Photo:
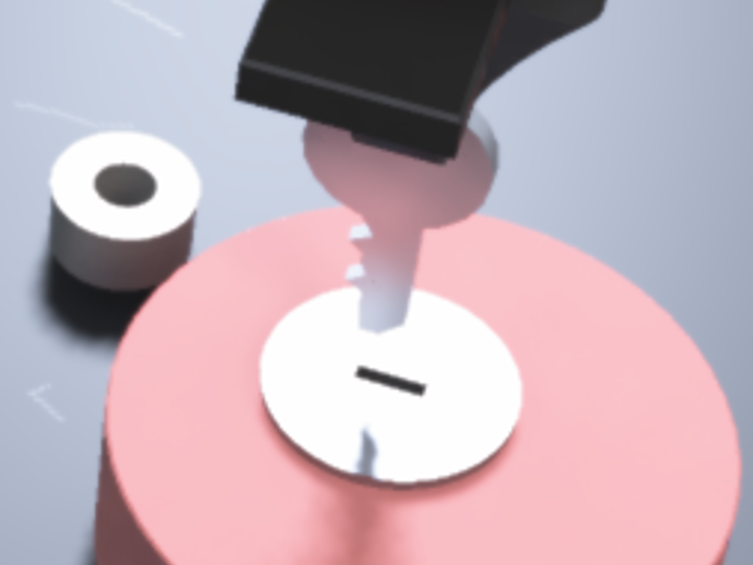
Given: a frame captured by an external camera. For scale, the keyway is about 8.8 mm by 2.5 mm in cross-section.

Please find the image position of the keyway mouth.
(390,381)

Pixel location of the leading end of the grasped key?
(370,326)

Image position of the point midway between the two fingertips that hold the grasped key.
(410,120)

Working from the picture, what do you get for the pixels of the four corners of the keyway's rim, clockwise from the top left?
(357,363), (429,384), (423,399), (351,378)

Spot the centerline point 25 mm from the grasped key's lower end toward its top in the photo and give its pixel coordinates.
(394,183)

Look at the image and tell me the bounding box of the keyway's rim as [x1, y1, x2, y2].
[351, 363, 429, 399]

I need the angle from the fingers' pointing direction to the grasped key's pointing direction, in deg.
0 degrees

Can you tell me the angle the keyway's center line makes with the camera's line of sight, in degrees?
43 degrees

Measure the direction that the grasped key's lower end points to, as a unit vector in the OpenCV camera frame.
[-0.02, 0.71, 0.71]

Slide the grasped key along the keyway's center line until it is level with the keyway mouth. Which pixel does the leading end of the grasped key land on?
(363,367)

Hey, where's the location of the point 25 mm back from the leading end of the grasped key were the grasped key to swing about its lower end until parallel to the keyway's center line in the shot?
(393,176)

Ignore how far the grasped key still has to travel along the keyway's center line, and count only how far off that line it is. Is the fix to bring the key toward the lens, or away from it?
Toward the lens, 1.4 mm.

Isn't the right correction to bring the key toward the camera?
Yes

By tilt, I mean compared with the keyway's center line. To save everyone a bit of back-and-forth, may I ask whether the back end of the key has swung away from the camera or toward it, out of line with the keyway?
Toward

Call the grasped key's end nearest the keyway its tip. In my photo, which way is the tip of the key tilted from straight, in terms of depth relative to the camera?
Away from the camera
